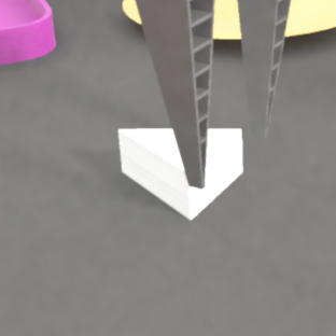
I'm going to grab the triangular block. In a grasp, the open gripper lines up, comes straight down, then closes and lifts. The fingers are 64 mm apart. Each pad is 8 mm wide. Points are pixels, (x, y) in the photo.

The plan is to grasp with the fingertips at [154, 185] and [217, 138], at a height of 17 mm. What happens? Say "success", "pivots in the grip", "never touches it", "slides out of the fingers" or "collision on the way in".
success
